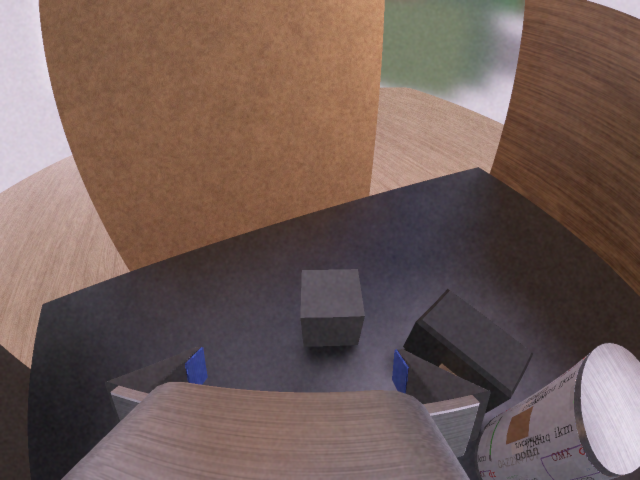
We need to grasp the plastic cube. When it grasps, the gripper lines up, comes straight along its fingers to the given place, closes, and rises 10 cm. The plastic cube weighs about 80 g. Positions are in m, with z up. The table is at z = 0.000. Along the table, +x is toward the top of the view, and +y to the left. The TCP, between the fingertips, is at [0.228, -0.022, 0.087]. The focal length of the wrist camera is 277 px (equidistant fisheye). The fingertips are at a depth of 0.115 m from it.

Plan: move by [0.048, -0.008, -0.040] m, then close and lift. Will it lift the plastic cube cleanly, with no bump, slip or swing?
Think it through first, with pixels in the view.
Open fingertips: [250, 323] and [381, 322]
Their height above the table: 0.047 m
Way in: clear.
Between the pads: nothing. They close 0.007 m short of it.
Answer: No.

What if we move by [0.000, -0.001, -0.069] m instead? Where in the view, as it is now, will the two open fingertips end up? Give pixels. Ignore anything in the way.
[241, 402] and [371, 403]

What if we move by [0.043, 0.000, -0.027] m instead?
[234, 318] and [374, 318]

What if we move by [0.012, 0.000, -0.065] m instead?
[240, 383] and [369, 385]

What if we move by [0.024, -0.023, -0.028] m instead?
[266, 348] and [413, 344]

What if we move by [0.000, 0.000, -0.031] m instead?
[224, 384] and [380, 386]

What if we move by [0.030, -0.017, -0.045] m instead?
[263, 350] and [397, 347]

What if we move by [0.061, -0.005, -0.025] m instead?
[245, 294] and [378, 293]
